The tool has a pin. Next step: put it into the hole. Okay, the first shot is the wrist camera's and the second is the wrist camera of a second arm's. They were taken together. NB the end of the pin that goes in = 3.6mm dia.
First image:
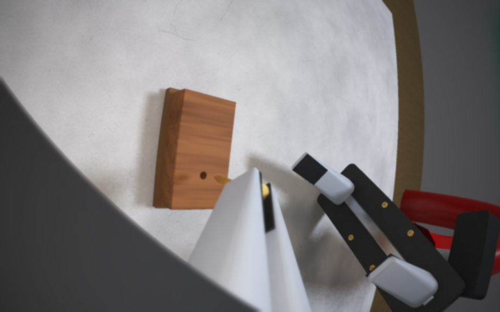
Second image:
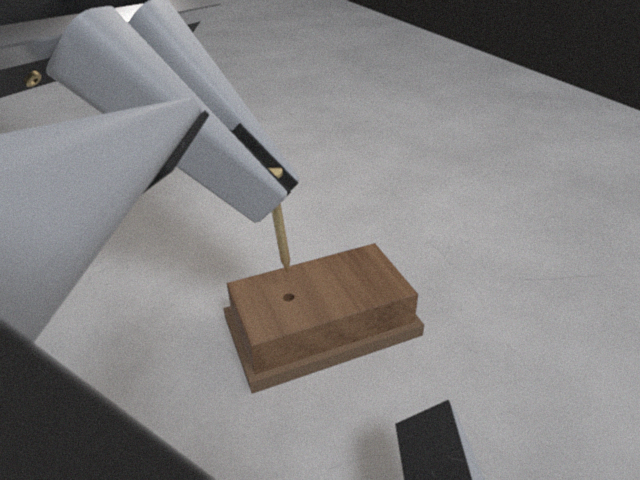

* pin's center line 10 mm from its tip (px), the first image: [223, 180]
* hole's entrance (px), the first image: [203, 175]
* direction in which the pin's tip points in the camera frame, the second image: [0.11, 0.84, 0.54]
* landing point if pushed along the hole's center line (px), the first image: [202, 174]
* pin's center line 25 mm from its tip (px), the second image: [276, 211]
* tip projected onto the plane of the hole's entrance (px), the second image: [289, 296]
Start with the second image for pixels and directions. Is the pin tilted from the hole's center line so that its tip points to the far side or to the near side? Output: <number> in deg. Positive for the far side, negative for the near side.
-3.9
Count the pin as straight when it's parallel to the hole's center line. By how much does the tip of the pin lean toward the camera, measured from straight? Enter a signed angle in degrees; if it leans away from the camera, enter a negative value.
3.9°
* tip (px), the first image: [214, 177]
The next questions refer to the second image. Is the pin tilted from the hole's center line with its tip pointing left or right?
right
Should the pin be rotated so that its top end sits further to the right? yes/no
yes
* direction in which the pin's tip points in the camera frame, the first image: [-0.58, -0.10, 0.81]
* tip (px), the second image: [287, 272]
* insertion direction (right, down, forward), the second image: [0.02, 0.81, 0.59]
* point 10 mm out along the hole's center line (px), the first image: [213, 177]
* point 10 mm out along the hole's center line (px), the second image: [286, 276]
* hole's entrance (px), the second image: [288, 297]
